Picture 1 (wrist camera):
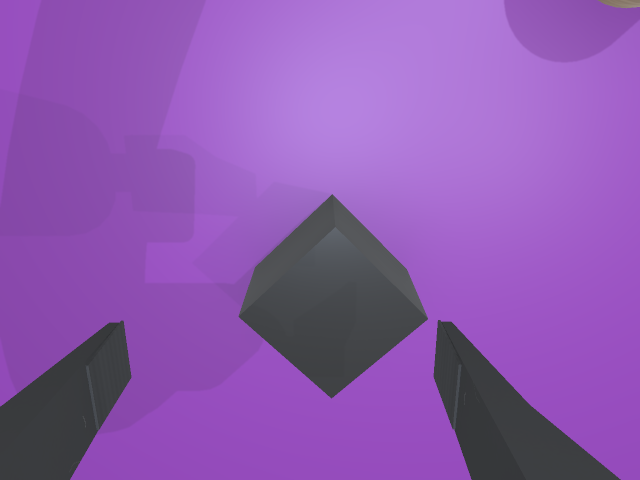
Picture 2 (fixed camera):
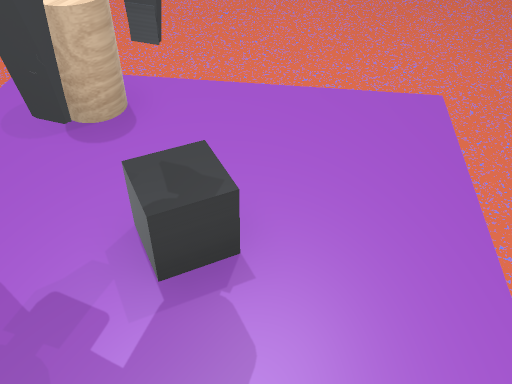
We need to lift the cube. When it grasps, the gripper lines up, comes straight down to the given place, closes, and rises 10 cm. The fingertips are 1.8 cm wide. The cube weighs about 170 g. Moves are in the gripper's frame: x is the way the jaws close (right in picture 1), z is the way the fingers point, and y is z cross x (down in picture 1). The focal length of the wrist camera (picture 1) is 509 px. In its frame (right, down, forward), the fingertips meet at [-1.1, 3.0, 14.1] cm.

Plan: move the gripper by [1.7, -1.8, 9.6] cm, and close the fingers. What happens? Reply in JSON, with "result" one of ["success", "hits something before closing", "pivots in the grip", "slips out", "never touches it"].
{"result": "slips out"}

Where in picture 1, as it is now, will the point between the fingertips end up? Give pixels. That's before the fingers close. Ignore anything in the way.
[335, 201]

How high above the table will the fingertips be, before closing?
3.1 cm
